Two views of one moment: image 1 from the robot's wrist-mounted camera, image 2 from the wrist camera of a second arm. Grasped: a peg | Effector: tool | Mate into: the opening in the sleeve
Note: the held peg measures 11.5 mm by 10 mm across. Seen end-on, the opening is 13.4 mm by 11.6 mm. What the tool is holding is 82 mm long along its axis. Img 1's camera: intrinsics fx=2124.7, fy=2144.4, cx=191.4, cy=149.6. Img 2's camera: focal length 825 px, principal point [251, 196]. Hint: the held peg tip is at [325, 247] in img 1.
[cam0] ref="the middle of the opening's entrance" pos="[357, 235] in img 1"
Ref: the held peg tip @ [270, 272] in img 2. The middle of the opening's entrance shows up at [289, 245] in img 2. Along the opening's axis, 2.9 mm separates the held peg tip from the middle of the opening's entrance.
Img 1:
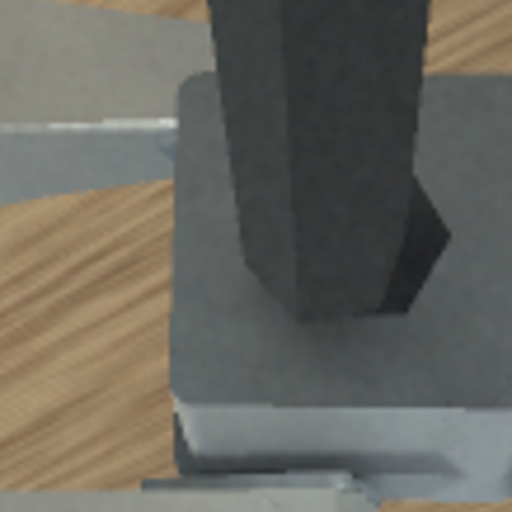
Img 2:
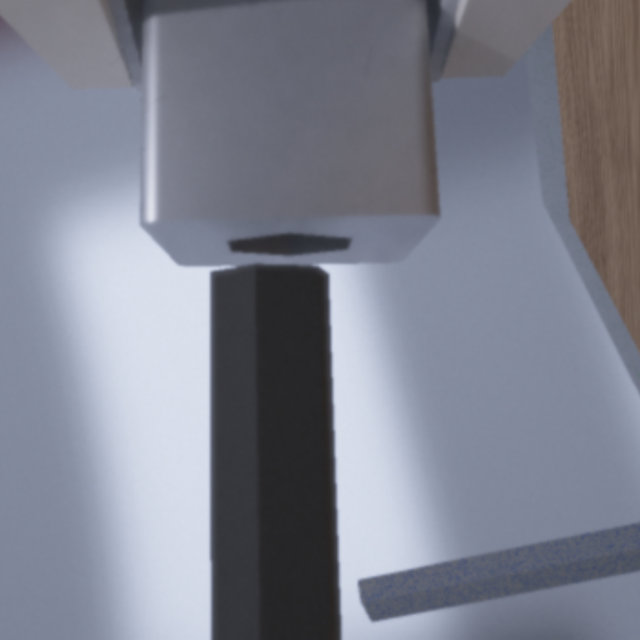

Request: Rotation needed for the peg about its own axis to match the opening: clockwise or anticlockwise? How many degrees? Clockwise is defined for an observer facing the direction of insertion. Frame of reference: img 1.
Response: 12.2 degrees clockwise

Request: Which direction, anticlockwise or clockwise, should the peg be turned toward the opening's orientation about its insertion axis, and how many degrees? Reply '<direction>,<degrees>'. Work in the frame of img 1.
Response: clockwise,12.2
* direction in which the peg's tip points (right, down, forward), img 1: [0.06, 0.33, 0.94]
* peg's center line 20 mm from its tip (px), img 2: [275, 501]
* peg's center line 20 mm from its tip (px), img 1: [323, 154]
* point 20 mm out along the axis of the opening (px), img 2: [294, 464]

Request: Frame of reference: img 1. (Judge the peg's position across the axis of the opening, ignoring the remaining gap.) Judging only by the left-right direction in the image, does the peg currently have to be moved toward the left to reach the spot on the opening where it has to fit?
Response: No

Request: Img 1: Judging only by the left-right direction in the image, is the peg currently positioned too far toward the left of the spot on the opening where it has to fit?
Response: Yes
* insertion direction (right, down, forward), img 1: [0.06, 0.33, 0.94]

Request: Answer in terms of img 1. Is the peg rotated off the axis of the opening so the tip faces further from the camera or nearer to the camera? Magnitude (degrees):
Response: 0.0 degrees
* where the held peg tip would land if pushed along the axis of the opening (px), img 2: [270, 241]

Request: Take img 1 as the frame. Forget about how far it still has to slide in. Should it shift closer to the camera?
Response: No
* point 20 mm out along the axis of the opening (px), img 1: [361, 142]
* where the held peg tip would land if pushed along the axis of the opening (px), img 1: [325, 259]

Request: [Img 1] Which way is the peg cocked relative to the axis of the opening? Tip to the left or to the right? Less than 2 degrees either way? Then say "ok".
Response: ok
